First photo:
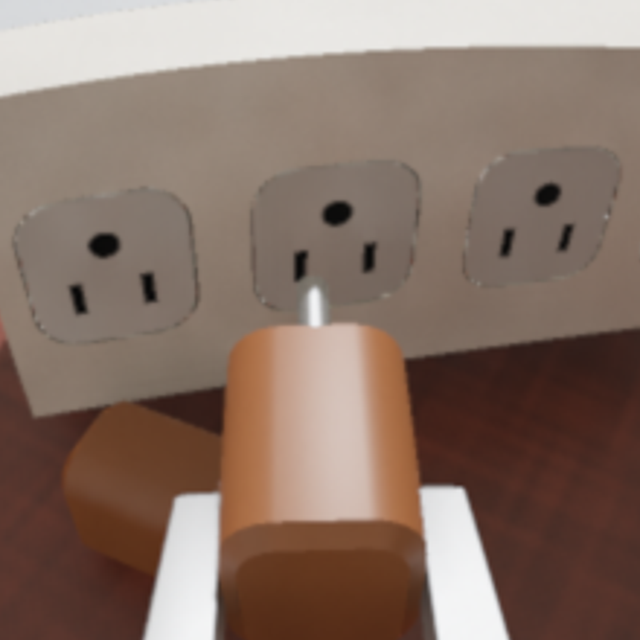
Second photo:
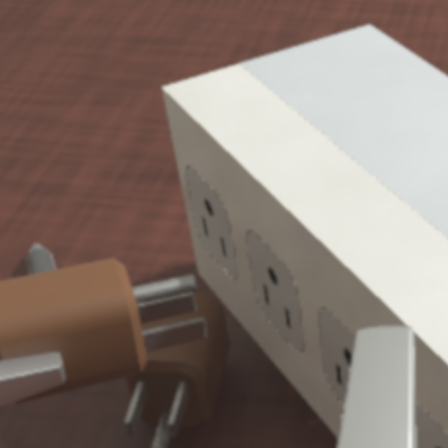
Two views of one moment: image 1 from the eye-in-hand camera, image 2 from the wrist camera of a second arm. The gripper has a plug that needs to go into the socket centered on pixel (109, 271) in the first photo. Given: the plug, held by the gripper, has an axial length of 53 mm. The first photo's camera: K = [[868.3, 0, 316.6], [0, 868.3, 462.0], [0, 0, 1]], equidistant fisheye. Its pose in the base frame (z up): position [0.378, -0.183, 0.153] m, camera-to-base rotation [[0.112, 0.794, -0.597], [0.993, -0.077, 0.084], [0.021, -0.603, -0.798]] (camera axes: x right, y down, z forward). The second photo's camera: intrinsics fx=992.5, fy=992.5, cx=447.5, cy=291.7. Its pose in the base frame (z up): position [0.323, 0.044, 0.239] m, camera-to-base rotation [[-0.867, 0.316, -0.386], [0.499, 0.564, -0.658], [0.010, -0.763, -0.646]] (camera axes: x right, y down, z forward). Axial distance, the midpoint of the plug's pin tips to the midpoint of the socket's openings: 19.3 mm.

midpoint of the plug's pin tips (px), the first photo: (313, 314)
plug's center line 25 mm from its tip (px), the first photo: (317, 430)
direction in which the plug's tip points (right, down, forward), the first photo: [-0.03, -0.77, 0.64]
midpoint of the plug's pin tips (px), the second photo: (198, 299)
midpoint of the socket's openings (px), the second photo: (211, 223)
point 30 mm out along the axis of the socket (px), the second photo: (117, 258)
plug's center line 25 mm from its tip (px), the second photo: (105, 320)
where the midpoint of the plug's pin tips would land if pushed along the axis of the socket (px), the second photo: (260, 274)
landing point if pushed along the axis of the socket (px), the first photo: (289, 241)
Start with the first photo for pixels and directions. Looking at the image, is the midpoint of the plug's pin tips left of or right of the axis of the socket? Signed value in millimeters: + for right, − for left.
+31.6
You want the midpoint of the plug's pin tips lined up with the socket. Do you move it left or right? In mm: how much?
31.6 mm left
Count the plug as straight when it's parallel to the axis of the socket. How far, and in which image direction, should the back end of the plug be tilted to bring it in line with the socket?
11° to the right
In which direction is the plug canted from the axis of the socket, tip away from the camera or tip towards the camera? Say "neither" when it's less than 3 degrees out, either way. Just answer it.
away
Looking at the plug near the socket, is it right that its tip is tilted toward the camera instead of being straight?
No
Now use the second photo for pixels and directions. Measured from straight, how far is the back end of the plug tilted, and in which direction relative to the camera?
7°, away from the camera
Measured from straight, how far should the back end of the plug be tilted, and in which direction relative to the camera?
7°, toward the camera
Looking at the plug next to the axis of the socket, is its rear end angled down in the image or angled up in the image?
up
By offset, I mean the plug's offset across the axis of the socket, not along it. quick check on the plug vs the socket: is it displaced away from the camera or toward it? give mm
toward the camera, 25.3 mm
